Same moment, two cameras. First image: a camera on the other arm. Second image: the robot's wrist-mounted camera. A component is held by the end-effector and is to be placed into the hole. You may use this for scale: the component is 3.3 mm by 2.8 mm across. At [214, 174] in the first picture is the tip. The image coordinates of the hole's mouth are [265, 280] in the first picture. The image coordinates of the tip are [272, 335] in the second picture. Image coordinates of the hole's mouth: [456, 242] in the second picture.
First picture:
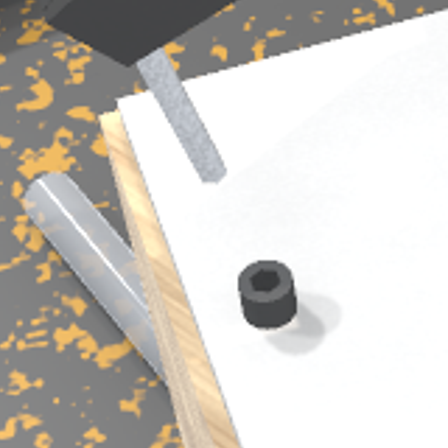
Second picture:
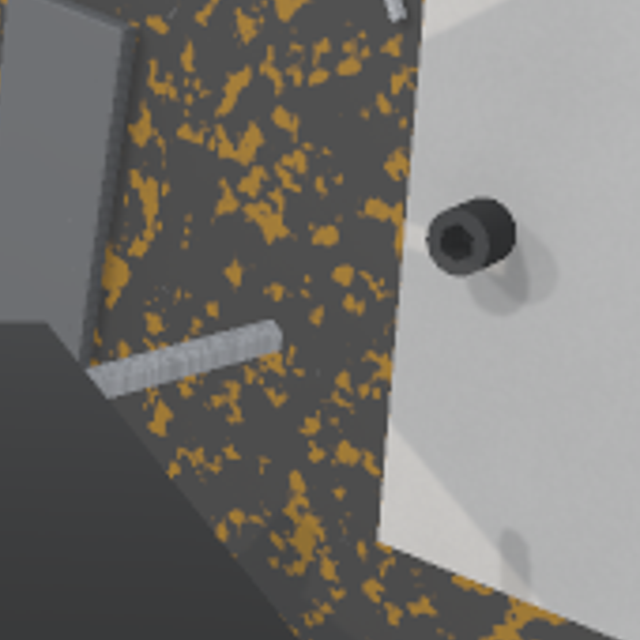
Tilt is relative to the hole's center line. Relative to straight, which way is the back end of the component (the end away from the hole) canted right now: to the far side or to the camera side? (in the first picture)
Camera side
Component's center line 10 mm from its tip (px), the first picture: [179, 111]
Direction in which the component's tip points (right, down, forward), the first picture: [0.27, 0.46, 0.85]
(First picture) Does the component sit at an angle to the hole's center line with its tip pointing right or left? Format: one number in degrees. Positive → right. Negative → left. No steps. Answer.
+13
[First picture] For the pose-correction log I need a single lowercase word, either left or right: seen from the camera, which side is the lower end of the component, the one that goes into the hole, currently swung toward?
right
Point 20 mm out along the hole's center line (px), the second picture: [330, 297]
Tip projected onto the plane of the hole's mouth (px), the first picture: [241, 314]
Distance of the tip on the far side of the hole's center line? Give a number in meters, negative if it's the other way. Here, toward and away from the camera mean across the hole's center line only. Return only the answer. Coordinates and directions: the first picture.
-0.0045
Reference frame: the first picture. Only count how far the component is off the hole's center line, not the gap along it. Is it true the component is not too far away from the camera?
Yes
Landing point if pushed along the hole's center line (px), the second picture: [416, 272]
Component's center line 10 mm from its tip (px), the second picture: [181, 360]
